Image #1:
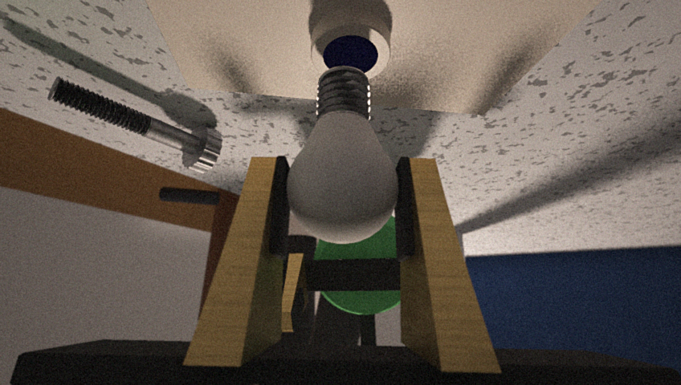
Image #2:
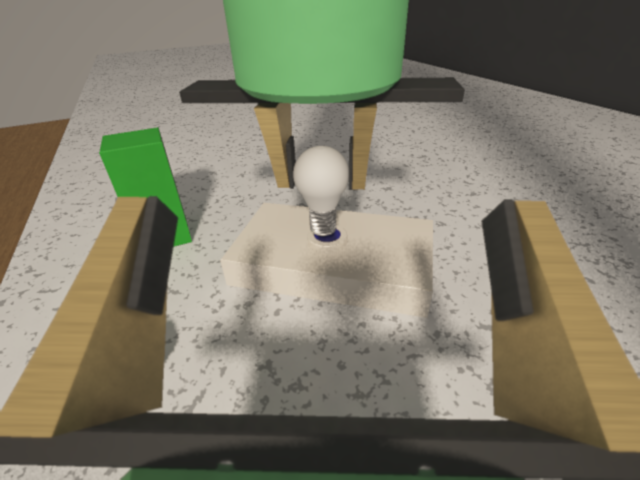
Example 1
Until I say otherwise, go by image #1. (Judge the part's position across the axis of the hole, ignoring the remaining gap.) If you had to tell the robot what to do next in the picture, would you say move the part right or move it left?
I'd say move it right.

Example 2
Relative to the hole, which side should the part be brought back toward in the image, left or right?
Right

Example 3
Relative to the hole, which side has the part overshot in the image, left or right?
Left

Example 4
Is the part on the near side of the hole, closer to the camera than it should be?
No
